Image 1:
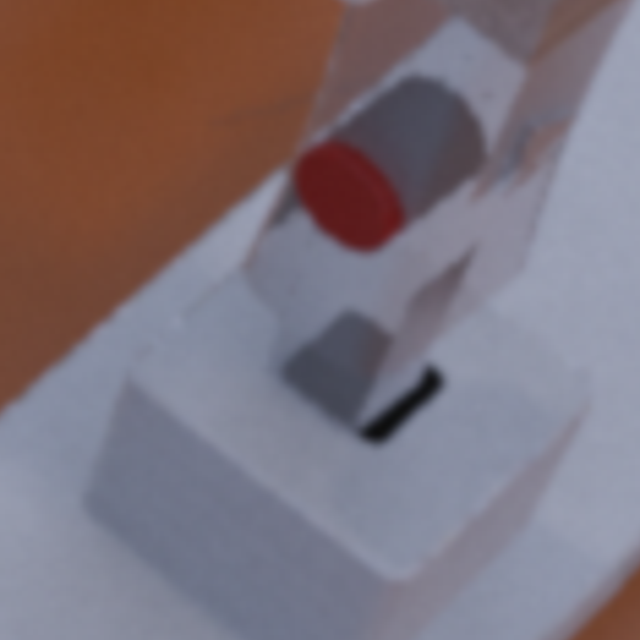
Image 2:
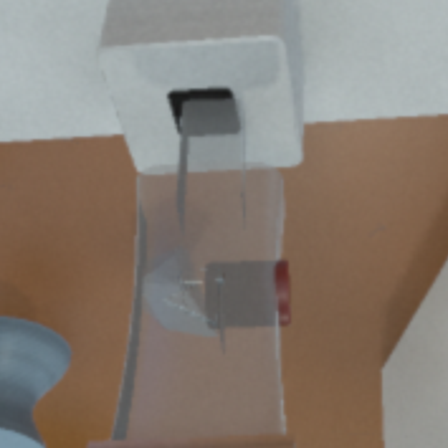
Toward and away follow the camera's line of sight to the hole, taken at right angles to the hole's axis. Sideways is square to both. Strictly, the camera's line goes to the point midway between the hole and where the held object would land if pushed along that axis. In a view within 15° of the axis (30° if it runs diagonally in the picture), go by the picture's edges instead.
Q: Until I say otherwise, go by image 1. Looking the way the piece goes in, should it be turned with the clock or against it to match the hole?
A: Against it
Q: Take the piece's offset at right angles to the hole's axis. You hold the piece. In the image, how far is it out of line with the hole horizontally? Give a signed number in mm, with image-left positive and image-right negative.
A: +1 mm
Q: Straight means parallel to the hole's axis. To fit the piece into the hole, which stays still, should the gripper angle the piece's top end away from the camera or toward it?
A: Angle the top end 2 degrees away from the camera.
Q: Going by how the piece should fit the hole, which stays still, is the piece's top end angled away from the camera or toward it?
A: The top end is angled 2 degrees toward the camera.
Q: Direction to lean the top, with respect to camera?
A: Away from the camera.
